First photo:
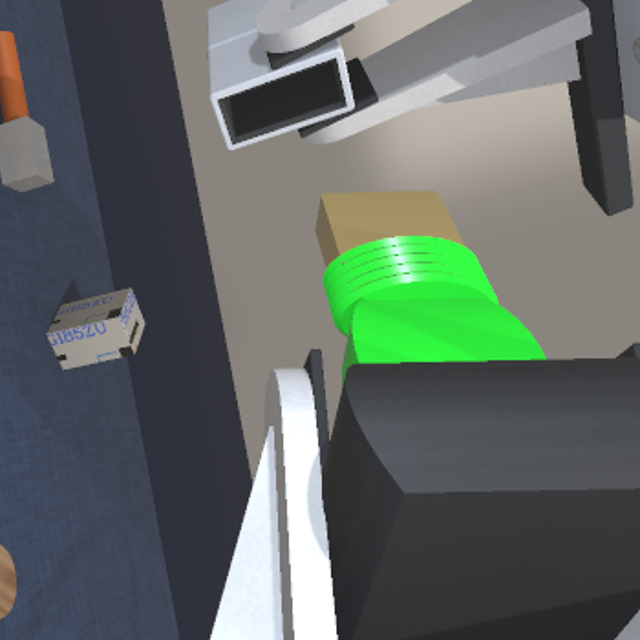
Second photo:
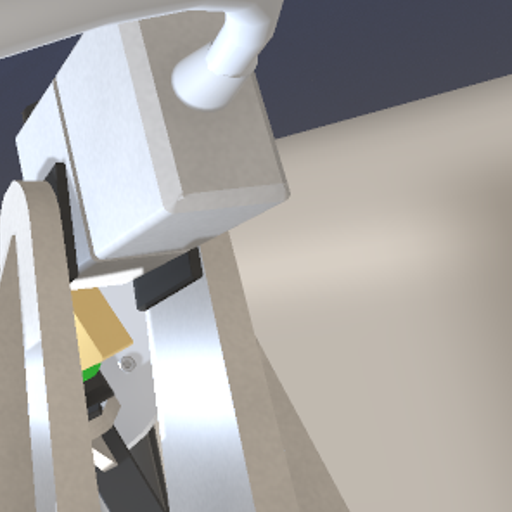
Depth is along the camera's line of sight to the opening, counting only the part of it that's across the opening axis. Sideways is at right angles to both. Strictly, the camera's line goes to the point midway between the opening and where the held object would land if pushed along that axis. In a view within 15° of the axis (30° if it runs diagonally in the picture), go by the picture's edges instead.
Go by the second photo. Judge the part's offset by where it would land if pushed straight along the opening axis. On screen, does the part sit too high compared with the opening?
No
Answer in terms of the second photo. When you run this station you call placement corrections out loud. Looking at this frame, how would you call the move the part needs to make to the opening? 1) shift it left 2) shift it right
1
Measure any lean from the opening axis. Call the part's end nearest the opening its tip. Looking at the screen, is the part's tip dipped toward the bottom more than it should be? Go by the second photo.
No
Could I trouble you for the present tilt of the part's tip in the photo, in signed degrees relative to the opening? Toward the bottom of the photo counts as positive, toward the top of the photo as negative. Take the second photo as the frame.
-3°
